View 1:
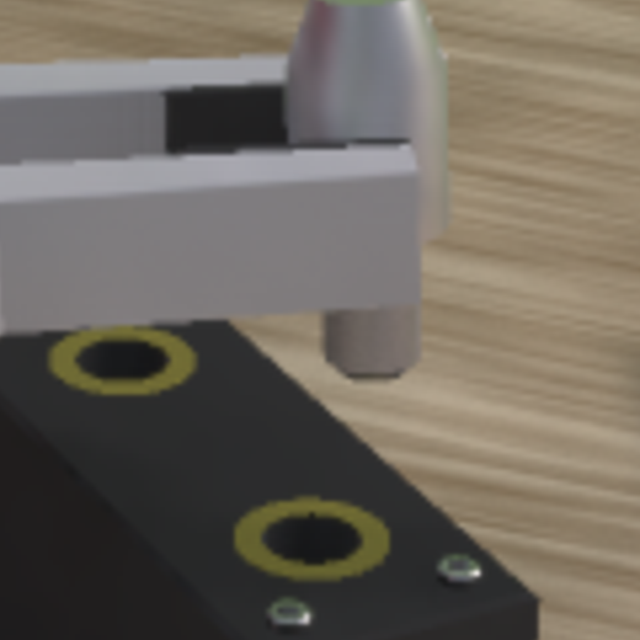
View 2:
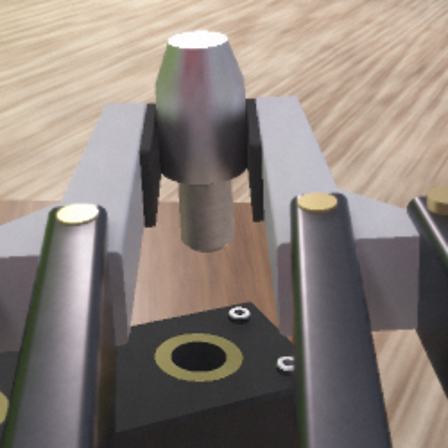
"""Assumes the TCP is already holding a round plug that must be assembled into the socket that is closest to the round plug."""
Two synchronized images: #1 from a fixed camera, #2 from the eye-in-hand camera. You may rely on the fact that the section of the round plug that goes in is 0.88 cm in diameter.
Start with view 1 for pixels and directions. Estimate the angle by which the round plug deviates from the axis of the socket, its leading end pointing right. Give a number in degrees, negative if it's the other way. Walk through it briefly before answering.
Leading end at (373, 368)
30 mm back along its center line: (365, 49)
If it were straight, that would be at (385, 60)
The difference has a component of 20.3 px left
At about 11.58 px/mm, that's 20.3 / 11.58 = 1.8 mm
Its upper end leans asin(1.8 / 30) = 3° that way, so its leading end points right
So: 3
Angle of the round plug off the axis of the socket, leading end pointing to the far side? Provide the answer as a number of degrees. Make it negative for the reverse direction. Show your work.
Leading end at (373, 368)
30 mm back along its center line: (365, 49)
If it were straight, that would be at (385, 60)
The difference has a component of 12.0 px to the far side
At about 4.69 px/mm, that's 12.0 / 4.69 = 2.6 mm
Its upper end leans asin(2.6 / 30) = 5° that way, so its leading end points to the near side
So: -5
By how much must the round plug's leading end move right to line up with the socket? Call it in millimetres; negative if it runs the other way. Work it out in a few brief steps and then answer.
Leading end at (373, 368), socket at (312, 539)
Gap along the axis ≈ 18.2 mm
Pushed straight in, it lands at (366, 542)
Its miss has a component of 54.3 px right
Scale that way ≈ 10.79 px/mm
Offset = 54.3 / 10.79 = 5.0 mm
So: -5.0
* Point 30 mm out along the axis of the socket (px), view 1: (321, 247)
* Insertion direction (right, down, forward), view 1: [-0.04, 0.84, 0.54]
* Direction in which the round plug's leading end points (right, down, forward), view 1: [0.02, 0.88, 0.47]
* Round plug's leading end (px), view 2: (208, 243)
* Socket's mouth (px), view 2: (198, 356)
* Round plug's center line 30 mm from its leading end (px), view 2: (199, 72)
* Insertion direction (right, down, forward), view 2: [-0.06, 0.97, 0.25]
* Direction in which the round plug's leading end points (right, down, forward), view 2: [0.03, 0.95, 0.31]
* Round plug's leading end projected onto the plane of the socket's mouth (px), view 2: (203, 340)
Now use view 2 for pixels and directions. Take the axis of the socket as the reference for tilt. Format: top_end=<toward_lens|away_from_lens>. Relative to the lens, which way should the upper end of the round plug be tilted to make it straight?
top_end=away_from_lens
